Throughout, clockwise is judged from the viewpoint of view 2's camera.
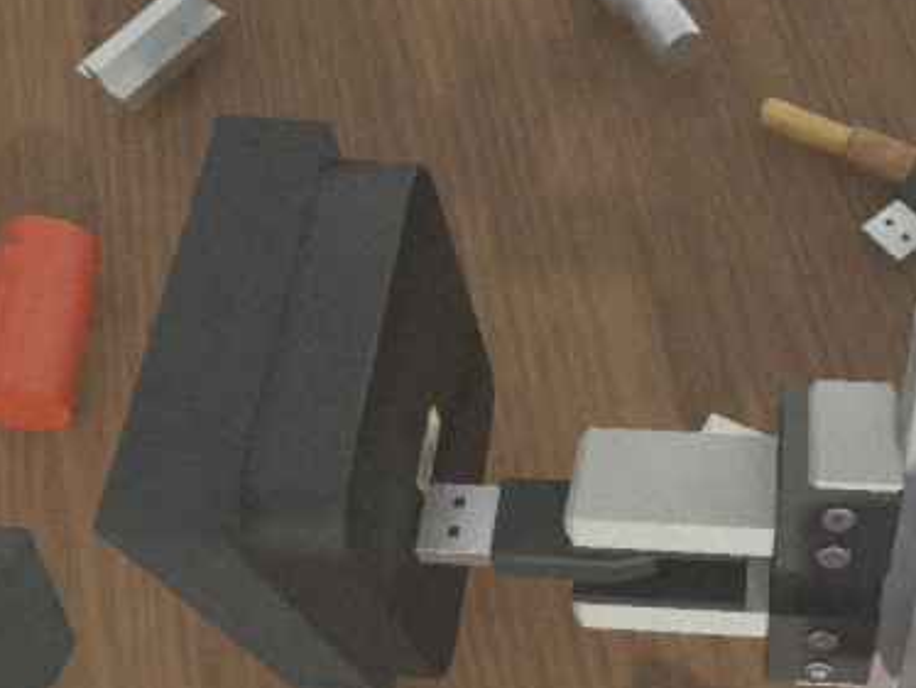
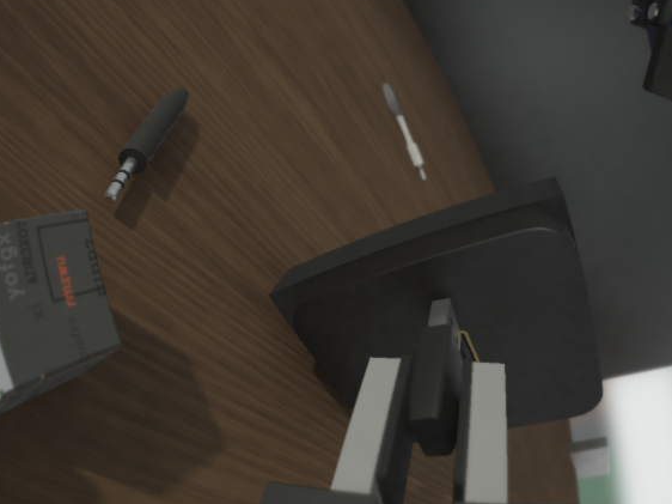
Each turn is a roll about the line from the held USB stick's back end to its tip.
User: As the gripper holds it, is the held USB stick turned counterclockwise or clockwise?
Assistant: counterclockwise
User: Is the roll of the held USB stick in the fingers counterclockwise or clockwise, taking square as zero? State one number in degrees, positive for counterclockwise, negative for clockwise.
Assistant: 14
